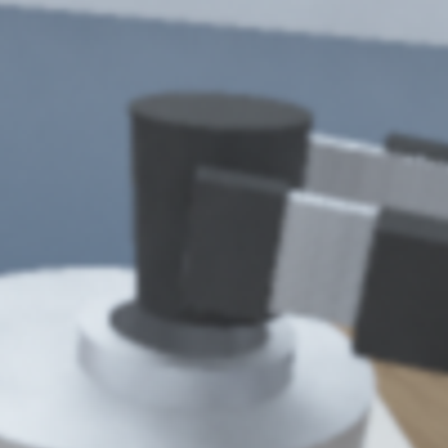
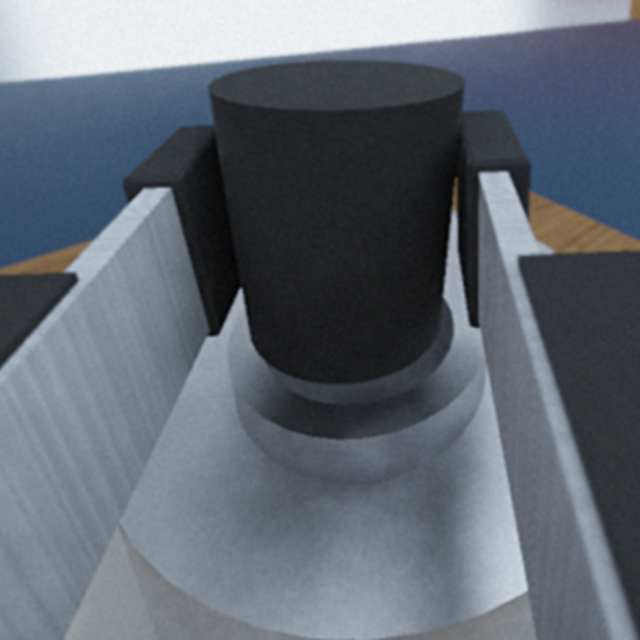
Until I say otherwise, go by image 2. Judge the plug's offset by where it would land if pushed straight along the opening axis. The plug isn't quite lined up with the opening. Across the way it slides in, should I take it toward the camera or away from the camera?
away

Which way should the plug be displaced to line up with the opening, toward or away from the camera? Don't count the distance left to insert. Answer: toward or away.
away

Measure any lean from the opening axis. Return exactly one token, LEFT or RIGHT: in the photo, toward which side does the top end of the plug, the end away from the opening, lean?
RIGHT

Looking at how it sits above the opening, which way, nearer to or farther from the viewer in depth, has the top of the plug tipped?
Away from the viewer

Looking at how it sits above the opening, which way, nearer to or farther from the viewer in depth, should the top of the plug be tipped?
Toward the viewer

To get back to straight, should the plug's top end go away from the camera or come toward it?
Toward

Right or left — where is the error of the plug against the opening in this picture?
Left

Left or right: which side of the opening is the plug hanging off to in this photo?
left
